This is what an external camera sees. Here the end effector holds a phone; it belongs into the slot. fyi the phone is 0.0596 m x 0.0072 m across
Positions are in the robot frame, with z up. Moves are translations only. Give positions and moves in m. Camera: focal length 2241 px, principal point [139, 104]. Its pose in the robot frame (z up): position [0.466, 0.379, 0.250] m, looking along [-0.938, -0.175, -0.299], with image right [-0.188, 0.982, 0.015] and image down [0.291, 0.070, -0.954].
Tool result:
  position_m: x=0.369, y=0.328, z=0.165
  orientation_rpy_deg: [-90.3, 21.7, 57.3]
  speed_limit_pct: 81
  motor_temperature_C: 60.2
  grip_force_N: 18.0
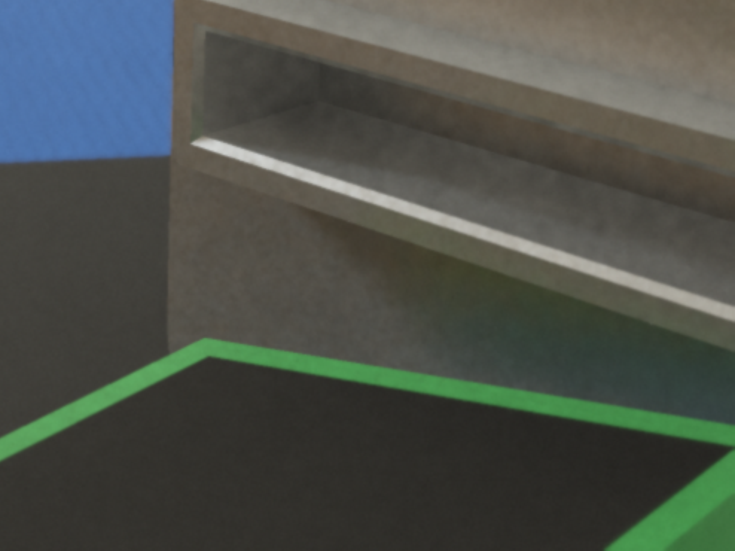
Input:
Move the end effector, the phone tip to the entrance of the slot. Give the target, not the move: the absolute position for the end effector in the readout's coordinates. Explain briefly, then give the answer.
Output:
Now at x=0.369, y=0.328, z=0.165
Move by x=-0.009, y=-0.004, z=0.020
x: 0.369 - 0.009 = 0.360
y: 0.328 - 0.004 = 0.324
z: 0.165 + 0.020 = 0.185
=> x=0.360, y=0.324, z=0.185
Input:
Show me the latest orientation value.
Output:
[-90.3, 21.7, 57.3]
